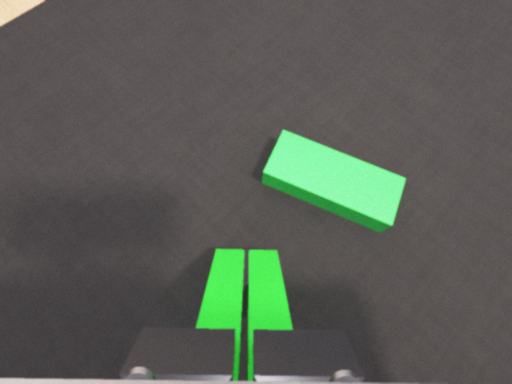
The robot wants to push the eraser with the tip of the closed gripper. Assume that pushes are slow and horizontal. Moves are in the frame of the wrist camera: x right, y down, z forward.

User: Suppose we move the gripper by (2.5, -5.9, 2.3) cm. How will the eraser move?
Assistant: It slides, and turns clockwise by about 55° (seen from above).

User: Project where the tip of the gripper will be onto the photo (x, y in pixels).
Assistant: (299, 132)

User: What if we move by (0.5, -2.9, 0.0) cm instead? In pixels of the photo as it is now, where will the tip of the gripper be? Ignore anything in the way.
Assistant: (258, 192)

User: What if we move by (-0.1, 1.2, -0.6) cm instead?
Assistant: (243, 296)
